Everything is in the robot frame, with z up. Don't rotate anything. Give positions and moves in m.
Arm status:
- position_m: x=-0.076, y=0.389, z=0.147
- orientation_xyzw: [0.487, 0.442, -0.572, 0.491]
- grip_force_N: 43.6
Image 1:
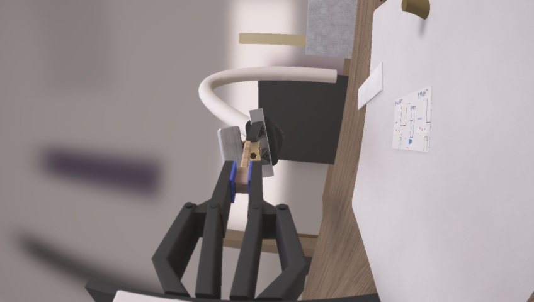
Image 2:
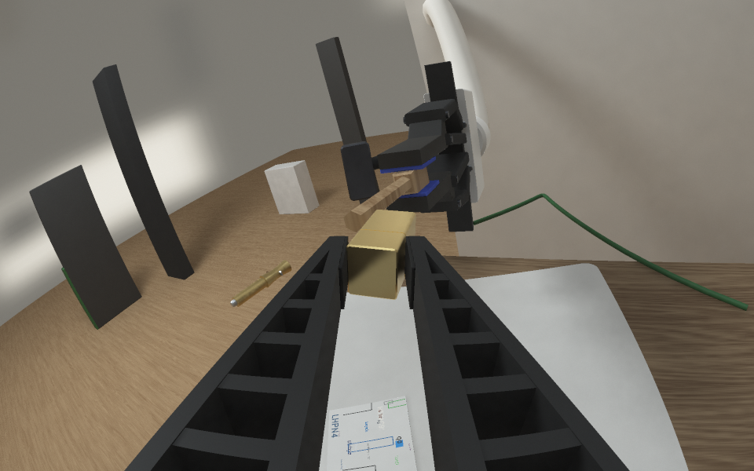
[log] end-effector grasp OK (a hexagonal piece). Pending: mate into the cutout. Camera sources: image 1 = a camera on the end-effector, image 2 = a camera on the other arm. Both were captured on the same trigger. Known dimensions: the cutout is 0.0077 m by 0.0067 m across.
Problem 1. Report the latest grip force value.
43.6 N
